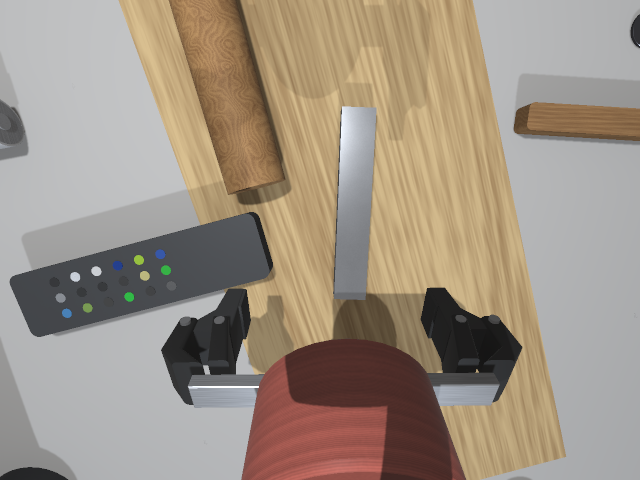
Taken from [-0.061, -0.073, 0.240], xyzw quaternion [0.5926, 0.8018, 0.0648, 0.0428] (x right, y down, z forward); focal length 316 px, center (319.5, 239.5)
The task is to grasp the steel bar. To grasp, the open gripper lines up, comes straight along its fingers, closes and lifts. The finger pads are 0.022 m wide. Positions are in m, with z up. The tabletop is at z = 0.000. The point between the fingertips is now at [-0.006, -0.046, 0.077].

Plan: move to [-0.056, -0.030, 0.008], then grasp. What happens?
It's held firmly, and lifts cleanly.

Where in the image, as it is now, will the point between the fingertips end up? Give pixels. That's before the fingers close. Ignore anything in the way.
[372, 213]
